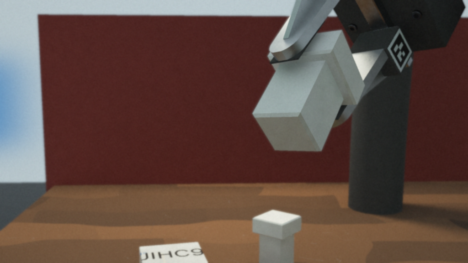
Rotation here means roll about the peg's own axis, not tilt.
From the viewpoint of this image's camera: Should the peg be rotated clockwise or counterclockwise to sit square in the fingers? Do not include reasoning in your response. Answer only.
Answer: Counterclockwise
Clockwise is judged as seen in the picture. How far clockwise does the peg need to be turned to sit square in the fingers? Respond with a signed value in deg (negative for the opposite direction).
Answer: -9
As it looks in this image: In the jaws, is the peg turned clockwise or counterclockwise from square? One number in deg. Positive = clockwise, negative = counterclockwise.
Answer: 9
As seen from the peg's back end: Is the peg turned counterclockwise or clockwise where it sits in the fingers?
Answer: Counterclockwise
